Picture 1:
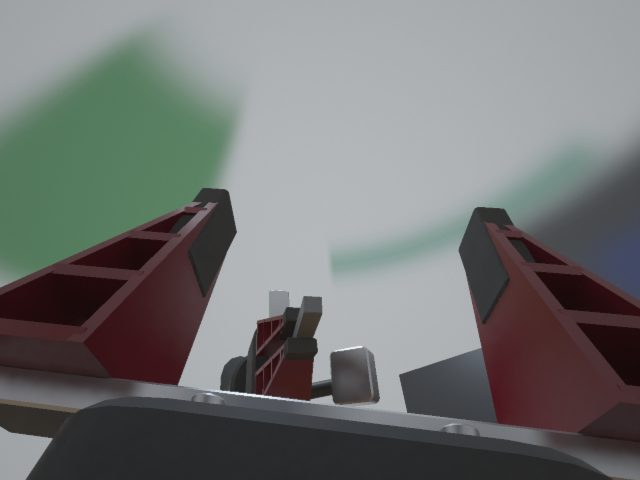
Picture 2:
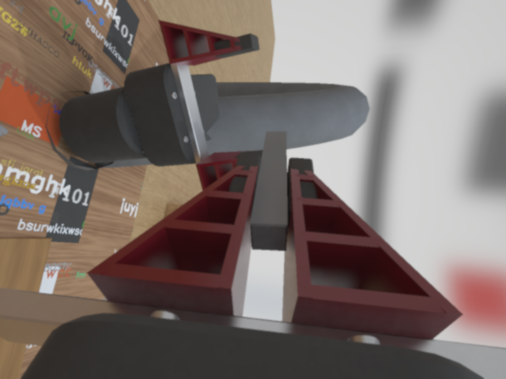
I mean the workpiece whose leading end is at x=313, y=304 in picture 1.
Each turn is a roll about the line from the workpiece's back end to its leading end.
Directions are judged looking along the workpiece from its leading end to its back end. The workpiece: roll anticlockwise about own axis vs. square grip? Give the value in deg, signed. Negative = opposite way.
-4
